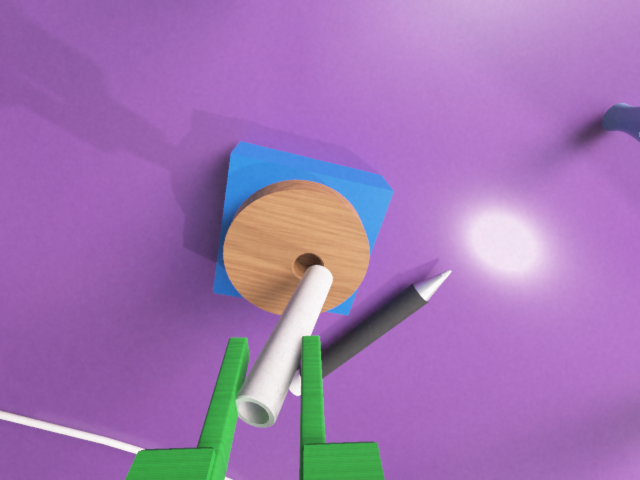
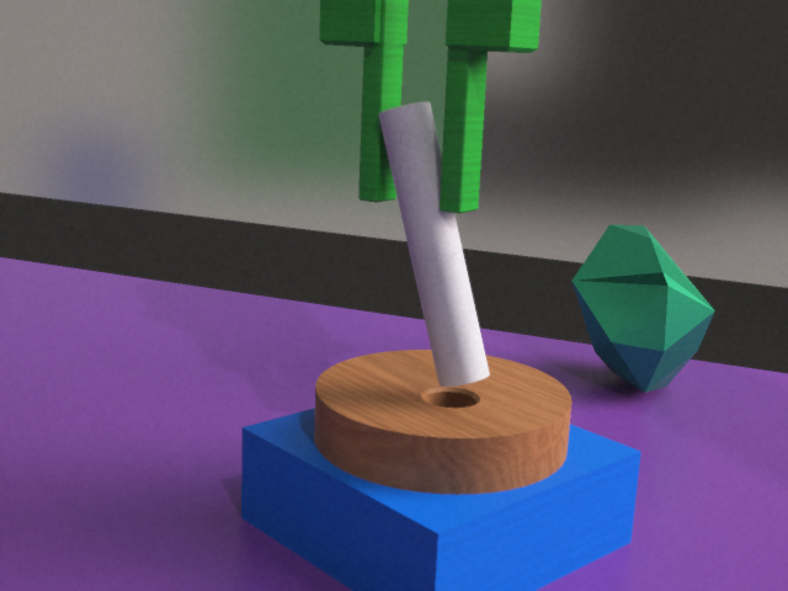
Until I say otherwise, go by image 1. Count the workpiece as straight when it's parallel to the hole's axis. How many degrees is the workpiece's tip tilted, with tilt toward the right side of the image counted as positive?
18°
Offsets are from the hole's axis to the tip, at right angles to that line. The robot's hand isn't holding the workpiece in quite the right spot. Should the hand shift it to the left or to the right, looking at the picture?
It should shift it to the left.
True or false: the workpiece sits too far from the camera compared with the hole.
True
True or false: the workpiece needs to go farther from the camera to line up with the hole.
False
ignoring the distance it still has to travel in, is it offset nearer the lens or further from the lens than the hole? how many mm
further from the lens, 1.9 mm
